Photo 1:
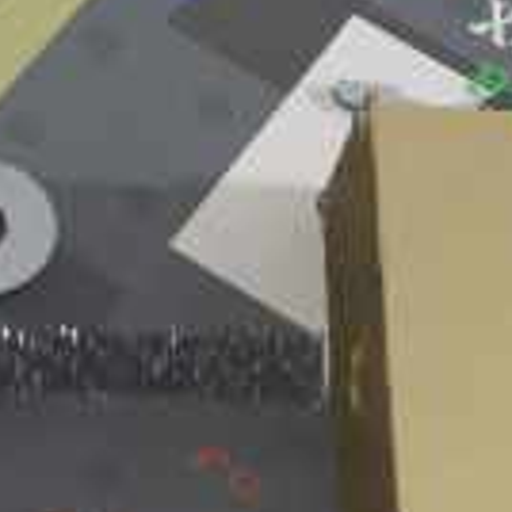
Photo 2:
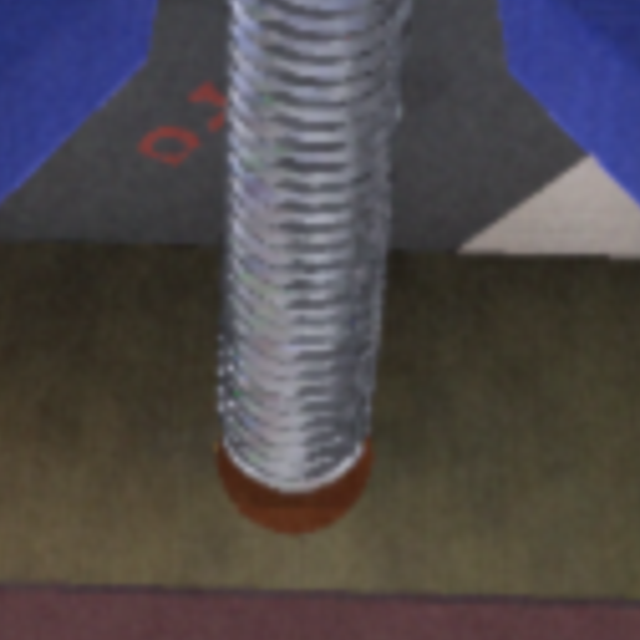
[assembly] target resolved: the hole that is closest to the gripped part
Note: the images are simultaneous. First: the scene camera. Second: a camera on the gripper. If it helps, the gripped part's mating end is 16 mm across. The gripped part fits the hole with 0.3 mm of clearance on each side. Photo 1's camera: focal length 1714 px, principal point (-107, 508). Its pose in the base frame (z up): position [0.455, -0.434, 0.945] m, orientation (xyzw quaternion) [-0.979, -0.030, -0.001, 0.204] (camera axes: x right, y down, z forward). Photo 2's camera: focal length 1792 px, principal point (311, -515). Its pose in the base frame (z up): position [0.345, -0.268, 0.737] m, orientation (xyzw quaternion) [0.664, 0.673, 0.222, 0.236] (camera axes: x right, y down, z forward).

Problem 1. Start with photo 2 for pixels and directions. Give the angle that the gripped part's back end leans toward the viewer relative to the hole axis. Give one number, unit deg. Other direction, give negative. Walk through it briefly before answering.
If it were straight, the gripped part would be seen about 25° from end-on
It's seen about 31° from end-on
Its back end leans 31 - 25 = 6° away from the viewer, so its tip points toward the viewer
Answer: -6
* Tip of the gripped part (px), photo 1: (325, 369)
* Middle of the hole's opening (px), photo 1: (361, 371)
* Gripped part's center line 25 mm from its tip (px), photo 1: (195, 366)
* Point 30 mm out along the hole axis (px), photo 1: (207, 362)
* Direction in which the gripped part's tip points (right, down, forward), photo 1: [0.99, 0.04, -0.13]
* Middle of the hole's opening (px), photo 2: (294, 450)
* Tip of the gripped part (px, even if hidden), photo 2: (294, 418)
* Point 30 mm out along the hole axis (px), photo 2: (294, 305)
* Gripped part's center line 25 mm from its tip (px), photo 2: (303, 266)
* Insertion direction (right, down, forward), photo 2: [-0.01, 0.79, 0.61]
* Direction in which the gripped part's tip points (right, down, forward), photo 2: [-0.04, 0.85, 0.52]
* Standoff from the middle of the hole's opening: 6.9 mm
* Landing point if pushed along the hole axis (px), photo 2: (294, 449)
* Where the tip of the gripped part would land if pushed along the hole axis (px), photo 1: (361, 371)
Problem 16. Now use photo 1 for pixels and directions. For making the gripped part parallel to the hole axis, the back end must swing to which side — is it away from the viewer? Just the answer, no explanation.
No
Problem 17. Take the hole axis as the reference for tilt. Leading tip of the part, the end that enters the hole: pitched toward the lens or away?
Toward the lens
